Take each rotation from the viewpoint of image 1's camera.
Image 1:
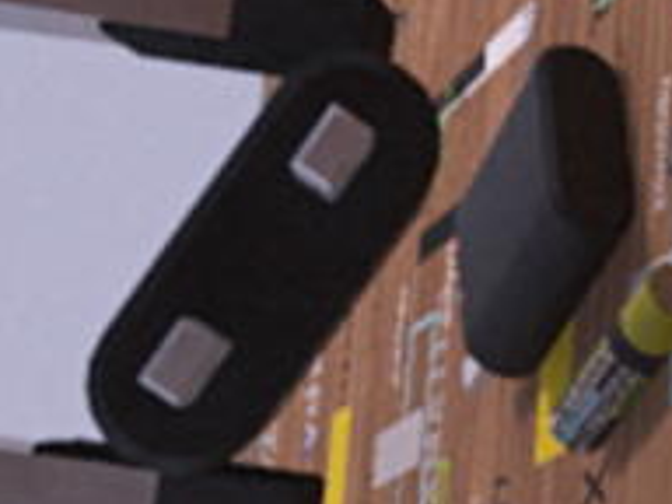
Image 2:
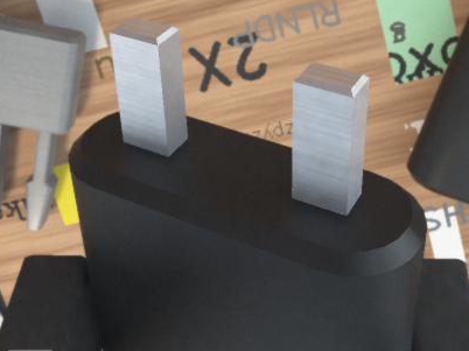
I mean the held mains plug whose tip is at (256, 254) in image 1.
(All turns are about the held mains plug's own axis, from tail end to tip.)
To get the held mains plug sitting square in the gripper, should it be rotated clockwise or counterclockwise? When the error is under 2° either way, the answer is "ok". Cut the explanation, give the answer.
counterclockwise
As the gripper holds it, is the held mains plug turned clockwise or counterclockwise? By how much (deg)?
clockwise, 26°
